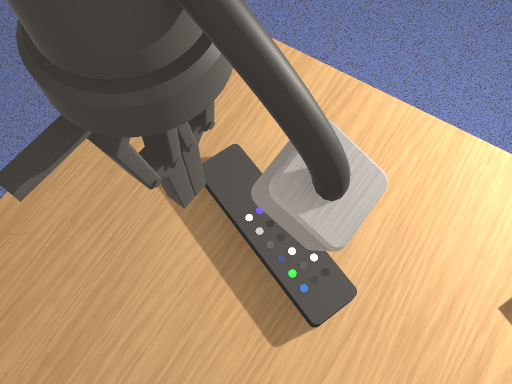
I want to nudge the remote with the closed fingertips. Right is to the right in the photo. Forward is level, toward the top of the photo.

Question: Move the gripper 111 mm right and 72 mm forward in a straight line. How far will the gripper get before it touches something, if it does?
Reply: All the way
